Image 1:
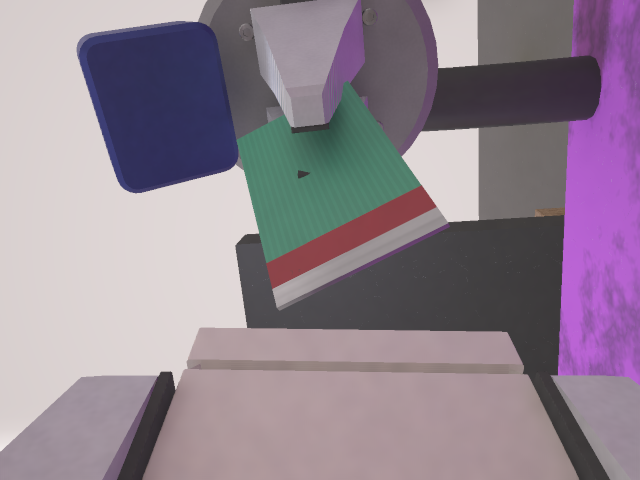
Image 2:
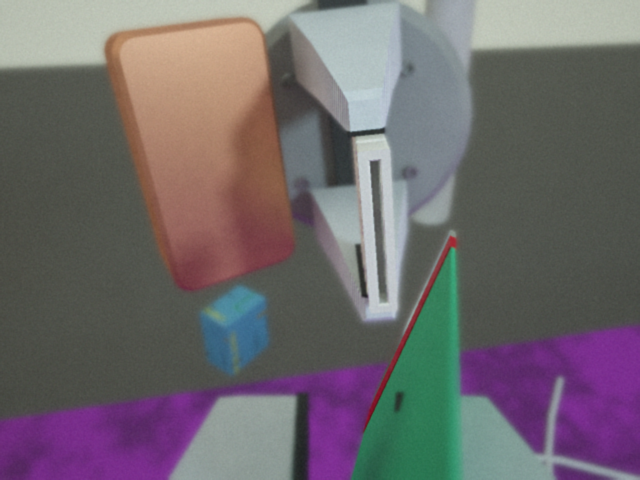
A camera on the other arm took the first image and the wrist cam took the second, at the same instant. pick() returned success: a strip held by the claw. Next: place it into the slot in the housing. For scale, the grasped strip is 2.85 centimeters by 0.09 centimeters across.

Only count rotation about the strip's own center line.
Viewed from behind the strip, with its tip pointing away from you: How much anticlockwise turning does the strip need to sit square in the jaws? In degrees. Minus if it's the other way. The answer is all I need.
20
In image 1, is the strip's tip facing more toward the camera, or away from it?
toward
